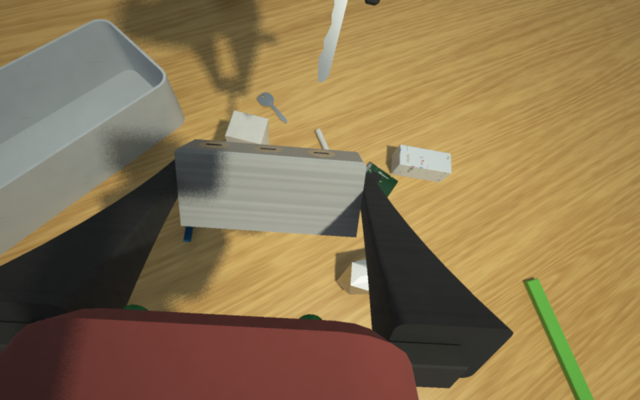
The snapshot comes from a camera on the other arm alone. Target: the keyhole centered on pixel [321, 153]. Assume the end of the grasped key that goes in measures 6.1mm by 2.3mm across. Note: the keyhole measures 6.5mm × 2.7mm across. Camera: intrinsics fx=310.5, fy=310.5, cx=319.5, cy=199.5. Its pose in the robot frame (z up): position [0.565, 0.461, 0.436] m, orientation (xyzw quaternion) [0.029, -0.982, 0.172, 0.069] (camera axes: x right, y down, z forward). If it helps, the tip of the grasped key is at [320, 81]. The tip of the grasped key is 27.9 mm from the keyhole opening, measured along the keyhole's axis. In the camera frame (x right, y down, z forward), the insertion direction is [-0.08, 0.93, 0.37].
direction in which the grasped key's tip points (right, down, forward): [-0.25, 0.89, 0.38]
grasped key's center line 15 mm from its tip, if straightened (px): [323, 43]
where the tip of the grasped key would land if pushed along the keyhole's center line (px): [315, 145]
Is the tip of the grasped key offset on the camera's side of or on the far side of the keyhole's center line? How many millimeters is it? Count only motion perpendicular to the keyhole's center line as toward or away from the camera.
14 mm to the far side
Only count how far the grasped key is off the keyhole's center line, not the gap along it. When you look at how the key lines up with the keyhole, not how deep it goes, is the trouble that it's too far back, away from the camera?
Yes
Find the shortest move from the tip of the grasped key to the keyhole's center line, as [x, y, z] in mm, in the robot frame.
[-1.6, 9.3, 10.5]
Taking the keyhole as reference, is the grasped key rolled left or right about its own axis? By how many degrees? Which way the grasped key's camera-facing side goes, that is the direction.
Unclear from this view: somewhere between 24° left and 10° right. I'd look again from closer, or from another side.
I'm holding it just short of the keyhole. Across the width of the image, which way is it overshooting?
To the left.
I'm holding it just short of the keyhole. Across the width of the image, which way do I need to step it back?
To the right.
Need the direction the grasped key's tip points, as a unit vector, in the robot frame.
[0.12, 0.71, -0.69]
